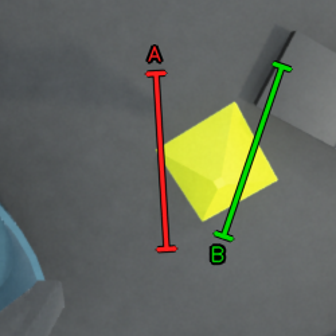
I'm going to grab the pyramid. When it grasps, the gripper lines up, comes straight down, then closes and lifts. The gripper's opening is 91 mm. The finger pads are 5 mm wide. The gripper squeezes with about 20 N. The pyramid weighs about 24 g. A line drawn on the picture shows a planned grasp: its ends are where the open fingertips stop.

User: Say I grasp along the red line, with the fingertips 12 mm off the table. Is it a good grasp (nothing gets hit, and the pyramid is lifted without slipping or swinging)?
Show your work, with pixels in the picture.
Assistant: Open fingertips: [156, 73] and [166, 249]
Way in: clear.
Between the pads: nothing. They close 6 mm to the side of it.
Answer: No.
